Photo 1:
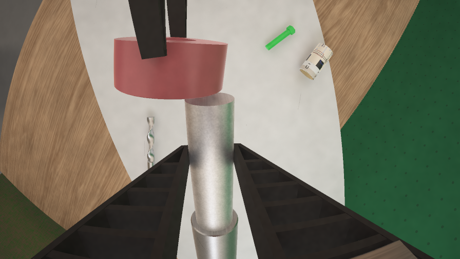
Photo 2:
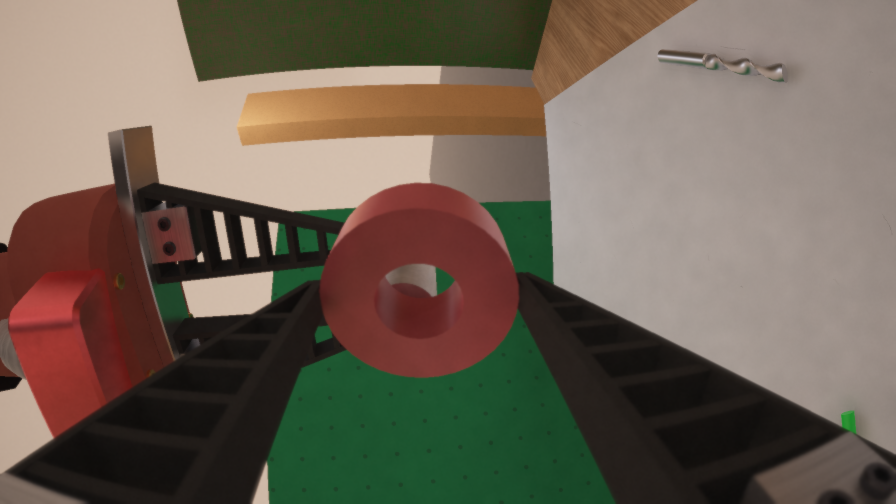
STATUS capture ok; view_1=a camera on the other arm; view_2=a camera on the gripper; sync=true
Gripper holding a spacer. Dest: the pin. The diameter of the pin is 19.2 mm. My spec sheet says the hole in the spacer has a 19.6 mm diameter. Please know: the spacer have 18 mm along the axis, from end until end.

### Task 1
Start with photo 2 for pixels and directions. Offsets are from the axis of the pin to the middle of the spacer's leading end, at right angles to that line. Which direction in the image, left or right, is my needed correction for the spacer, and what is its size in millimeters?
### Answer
Left, 3.6 mm
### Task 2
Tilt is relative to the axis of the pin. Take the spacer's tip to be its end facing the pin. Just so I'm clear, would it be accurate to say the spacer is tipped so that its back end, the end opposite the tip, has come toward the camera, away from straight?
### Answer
No
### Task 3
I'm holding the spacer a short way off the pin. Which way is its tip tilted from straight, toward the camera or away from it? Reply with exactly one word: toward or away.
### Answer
toward
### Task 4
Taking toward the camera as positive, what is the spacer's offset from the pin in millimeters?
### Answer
17.1 mm
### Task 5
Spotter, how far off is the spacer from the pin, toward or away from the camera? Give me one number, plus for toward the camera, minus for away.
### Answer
+17.1 mm
